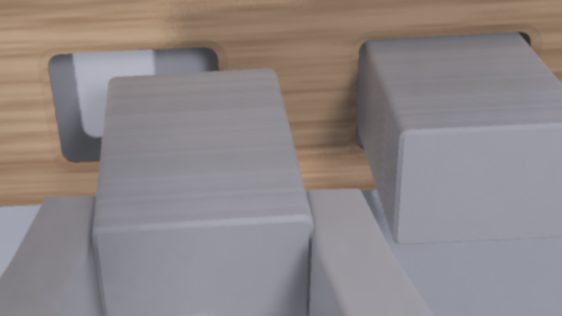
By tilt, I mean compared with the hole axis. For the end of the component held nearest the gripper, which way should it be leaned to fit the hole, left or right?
left

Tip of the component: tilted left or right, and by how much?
Left by 3°

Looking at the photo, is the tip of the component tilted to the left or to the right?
To the left.

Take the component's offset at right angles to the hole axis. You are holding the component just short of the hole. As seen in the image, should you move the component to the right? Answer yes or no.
No

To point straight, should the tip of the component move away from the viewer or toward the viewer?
away

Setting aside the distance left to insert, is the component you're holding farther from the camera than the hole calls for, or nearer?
Nearer

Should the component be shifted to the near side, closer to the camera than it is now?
No
